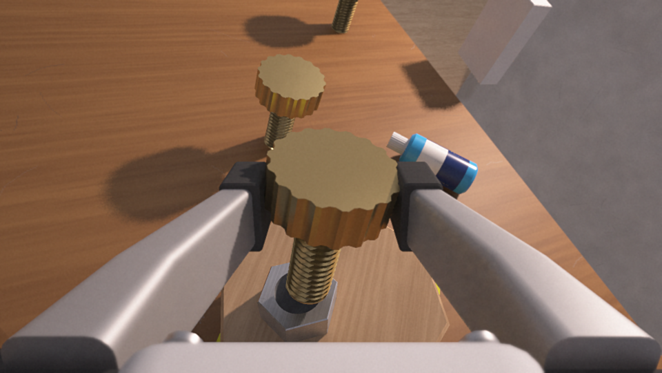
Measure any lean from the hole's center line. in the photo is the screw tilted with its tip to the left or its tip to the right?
left
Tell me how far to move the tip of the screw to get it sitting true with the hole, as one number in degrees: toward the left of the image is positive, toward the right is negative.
-9°
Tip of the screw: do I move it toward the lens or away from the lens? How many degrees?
Away from the lens, 9°
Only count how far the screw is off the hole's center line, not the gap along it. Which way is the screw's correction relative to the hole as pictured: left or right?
Left
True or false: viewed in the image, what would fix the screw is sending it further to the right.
False
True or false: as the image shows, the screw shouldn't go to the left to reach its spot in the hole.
False
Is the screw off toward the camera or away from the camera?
toward the camera
